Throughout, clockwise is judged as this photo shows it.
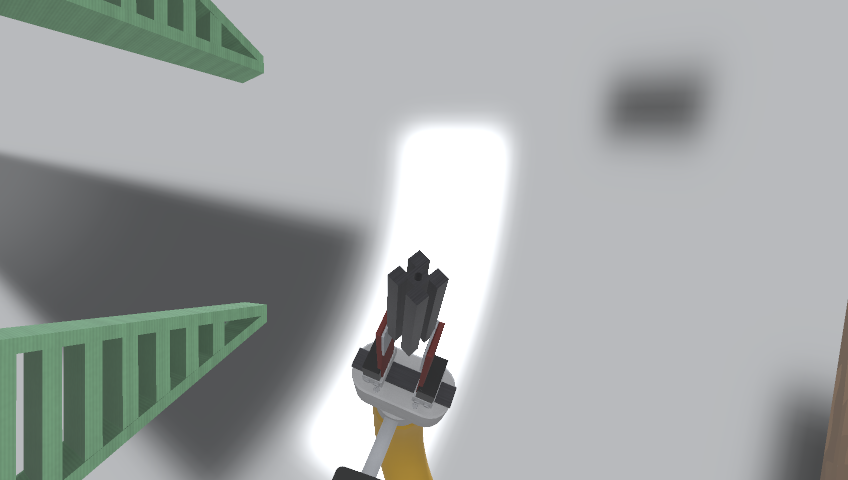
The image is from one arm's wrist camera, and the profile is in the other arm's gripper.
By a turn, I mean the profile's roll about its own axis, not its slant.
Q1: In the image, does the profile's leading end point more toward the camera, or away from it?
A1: toward

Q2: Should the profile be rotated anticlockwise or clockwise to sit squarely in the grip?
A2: anticlockwise

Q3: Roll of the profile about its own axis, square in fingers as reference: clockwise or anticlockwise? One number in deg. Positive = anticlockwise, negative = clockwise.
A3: -26
